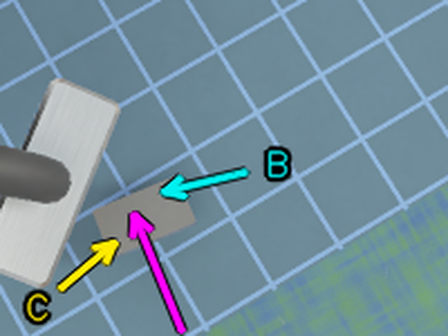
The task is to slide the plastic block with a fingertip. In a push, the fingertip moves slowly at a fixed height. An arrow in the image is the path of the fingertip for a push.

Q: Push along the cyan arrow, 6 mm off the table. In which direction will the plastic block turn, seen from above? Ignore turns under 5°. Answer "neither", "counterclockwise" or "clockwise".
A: counterclockwise
